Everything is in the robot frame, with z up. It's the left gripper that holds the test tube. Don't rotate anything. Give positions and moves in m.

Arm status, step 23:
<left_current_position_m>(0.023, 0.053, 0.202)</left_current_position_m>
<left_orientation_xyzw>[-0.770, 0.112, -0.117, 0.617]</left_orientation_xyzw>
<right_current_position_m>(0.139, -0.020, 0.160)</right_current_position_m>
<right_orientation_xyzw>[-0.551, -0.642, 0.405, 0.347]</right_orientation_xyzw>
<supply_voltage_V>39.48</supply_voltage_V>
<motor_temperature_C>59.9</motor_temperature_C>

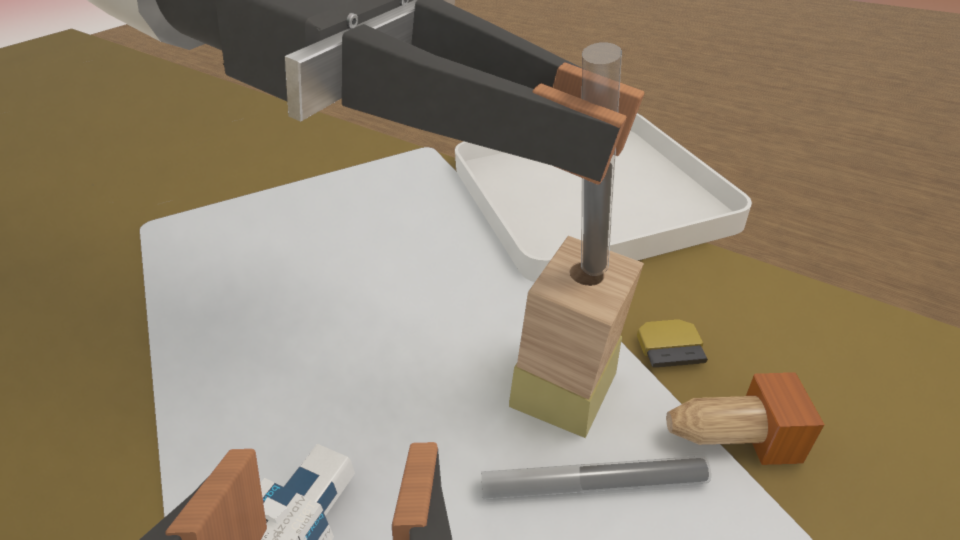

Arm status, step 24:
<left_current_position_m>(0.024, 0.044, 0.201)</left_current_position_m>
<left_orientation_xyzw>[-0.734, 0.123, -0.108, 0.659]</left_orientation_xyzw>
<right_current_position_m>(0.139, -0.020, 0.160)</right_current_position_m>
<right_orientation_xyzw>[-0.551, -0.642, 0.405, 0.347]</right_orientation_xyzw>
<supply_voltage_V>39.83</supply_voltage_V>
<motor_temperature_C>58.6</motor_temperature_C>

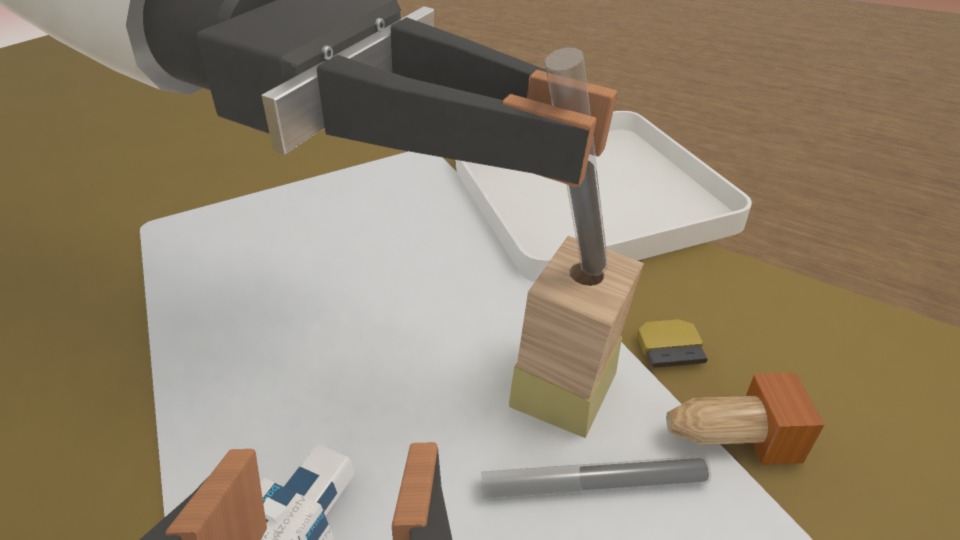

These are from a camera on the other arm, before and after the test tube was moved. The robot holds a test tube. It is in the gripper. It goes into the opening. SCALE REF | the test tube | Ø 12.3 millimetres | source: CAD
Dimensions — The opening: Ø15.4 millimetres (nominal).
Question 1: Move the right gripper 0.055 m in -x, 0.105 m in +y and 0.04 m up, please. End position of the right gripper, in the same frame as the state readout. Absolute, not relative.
(0.084, 0.085, 0.200)
